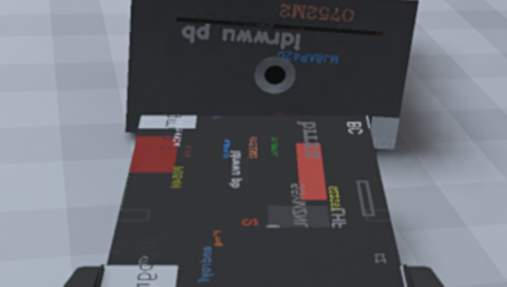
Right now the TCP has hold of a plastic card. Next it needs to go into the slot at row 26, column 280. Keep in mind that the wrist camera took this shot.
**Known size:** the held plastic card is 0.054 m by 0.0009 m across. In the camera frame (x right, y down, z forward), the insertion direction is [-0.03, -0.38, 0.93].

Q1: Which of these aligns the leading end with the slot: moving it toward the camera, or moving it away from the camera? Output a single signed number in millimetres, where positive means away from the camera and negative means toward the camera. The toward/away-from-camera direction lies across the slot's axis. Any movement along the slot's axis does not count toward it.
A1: -11.2
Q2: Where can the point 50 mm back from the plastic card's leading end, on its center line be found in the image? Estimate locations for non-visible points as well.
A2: (254, 246)
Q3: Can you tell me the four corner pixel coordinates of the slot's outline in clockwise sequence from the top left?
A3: (180, 17), (379, 31), (378, 35), (179, 21)
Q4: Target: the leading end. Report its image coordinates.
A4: (254, 117)
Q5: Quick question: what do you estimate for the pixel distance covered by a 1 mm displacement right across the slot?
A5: 3.8
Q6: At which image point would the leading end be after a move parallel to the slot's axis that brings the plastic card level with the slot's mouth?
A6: (251, 68)
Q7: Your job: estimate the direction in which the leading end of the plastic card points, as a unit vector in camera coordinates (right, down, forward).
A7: [0.00, -0.37, 0.93]
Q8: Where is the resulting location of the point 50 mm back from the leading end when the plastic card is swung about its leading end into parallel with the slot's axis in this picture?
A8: (262, 247)
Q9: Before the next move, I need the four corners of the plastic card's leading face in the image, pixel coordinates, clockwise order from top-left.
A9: (147, 115), (361, 115), (361, 118), (147, 118)
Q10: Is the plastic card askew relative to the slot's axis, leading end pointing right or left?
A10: Right
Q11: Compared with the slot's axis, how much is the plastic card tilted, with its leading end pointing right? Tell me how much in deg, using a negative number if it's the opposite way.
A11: 2
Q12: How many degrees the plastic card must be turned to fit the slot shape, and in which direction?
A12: 5° clockwise
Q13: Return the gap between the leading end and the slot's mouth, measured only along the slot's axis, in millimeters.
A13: 26.5 mm
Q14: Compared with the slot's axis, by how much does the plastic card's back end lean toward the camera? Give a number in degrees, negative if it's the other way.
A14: 0
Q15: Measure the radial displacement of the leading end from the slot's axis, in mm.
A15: 14.1 mm
